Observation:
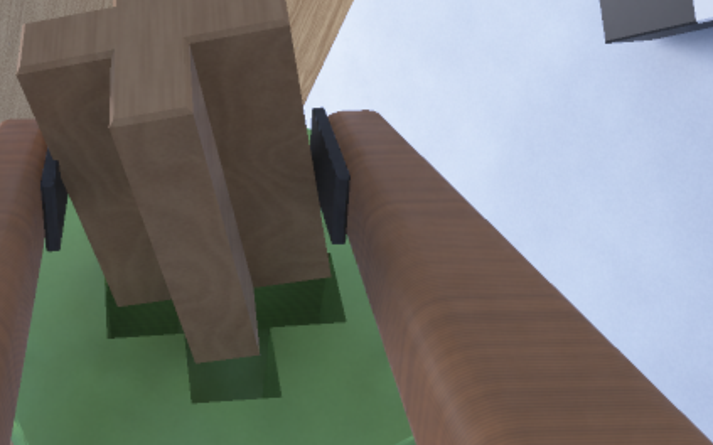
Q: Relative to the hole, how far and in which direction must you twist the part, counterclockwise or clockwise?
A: Twist it 3.0° counterclockwise.
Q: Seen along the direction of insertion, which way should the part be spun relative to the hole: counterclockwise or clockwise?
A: It should be spun counterclockwise.
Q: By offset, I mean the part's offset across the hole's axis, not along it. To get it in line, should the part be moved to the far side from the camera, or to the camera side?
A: To the camera side, 2.1 mm.
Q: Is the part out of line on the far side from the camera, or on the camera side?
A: On the far side from the camera, 2.1 mm.
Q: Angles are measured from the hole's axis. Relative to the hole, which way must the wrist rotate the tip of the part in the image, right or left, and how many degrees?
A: Left, 11.6 degrees
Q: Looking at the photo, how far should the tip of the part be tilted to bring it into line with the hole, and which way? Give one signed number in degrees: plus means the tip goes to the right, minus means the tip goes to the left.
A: -11.6°
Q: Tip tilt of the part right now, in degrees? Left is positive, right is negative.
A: -11.6°
